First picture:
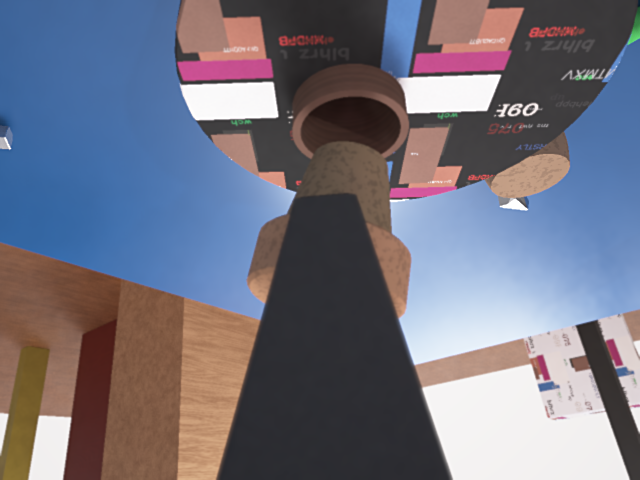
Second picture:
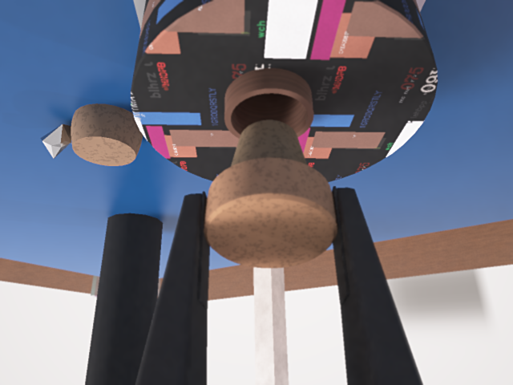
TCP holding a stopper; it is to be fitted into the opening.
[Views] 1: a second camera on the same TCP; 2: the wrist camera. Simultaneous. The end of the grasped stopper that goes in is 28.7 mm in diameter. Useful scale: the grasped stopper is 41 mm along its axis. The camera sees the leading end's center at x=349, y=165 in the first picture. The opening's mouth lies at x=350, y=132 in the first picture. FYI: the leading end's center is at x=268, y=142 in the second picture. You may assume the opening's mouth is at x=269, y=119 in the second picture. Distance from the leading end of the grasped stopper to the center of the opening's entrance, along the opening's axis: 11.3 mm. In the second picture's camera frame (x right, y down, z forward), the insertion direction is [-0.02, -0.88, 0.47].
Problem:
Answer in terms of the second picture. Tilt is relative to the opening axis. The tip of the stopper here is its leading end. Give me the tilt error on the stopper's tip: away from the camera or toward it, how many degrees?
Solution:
Away from the camera, 11.7°

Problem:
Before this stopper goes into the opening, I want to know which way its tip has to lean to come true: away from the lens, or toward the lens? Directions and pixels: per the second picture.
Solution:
Toward the lens

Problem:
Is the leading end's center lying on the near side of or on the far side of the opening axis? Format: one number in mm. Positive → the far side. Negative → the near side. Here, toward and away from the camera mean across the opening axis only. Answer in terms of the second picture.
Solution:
-1
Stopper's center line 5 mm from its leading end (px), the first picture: x=347, y=180
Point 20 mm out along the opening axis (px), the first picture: x=354, y=189
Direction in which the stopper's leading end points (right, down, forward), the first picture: [0.18, -0.89, 0.42]
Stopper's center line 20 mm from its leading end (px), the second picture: x=269, y=184
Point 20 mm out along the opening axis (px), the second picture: x=271, y=163
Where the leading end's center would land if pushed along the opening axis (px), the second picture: x=267, y=118
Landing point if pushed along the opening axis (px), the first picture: x=348, y=134
